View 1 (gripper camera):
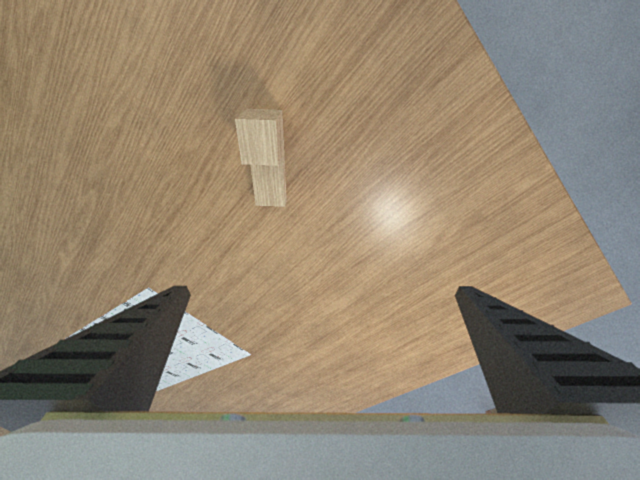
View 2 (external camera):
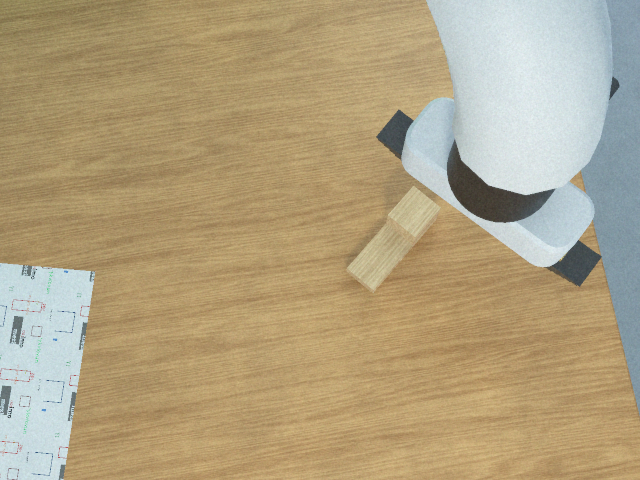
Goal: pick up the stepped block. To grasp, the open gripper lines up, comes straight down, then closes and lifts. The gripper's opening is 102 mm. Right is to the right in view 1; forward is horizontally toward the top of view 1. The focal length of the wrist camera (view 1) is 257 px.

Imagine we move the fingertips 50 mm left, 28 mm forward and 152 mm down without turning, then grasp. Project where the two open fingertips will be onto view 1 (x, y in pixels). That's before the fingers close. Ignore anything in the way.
(195, 121) and (324, 120)

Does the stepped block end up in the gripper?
Yes.

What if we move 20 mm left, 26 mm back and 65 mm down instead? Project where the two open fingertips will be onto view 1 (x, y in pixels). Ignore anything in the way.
(212, 241) and (369, 241)

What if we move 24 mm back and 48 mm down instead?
(235, 256) and (409, 256)
